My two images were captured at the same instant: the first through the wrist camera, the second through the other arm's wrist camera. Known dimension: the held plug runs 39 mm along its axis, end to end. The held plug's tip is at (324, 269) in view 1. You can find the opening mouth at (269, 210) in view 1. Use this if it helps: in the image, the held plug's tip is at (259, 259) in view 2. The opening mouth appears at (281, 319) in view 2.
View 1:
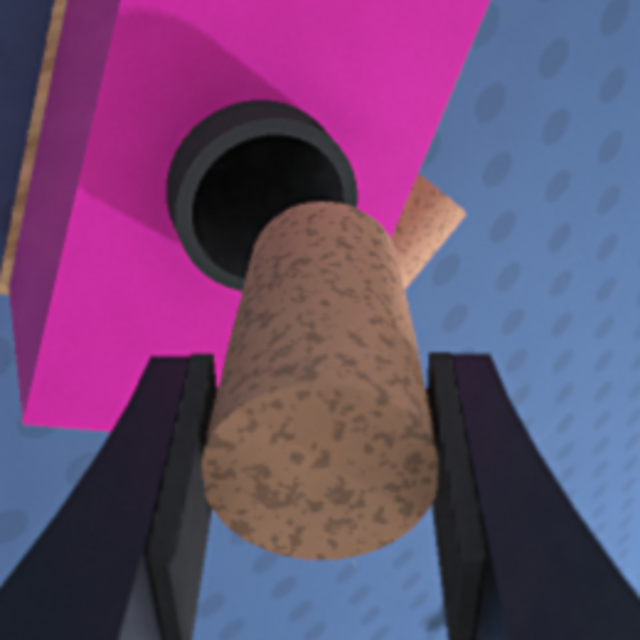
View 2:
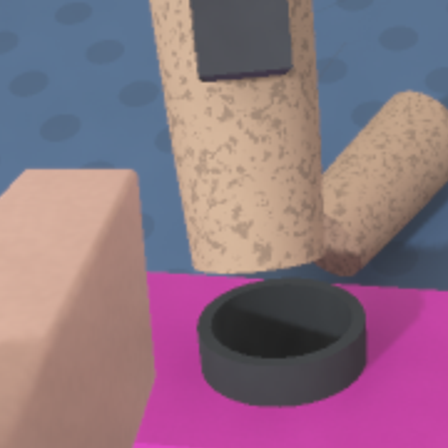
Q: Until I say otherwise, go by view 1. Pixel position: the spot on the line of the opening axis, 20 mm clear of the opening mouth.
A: (314, 282)

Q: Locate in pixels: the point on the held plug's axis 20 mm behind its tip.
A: (323, 359)

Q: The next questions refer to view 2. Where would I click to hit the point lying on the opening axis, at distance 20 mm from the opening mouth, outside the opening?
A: (273, 199)

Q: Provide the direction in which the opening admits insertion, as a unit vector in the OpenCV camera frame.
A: [0.02, 0.87, 0.49]

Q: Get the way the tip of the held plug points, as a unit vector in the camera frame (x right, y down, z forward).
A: [0.09, 0.98, 0.19]

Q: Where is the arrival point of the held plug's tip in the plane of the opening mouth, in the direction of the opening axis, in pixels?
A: (265, 334)

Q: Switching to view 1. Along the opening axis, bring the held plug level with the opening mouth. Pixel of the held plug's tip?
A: (296, 226)

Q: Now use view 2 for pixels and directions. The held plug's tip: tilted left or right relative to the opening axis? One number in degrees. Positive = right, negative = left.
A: 2

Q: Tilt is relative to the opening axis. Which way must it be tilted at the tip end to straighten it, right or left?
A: left

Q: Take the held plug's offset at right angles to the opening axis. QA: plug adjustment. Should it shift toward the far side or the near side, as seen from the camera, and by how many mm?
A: Far side, 3.9 mm

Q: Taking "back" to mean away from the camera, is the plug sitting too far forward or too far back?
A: too far forward

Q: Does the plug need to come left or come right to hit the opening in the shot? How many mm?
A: Right, 2.5 mm

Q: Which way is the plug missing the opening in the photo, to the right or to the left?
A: It's missing it to the left.

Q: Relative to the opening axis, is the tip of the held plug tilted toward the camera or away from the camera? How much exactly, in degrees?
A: 19° toward

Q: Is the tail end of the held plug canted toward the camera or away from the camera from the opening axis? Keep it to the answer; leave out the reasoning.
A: away

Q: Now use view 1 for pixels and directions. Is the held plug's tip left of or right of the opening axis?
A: right
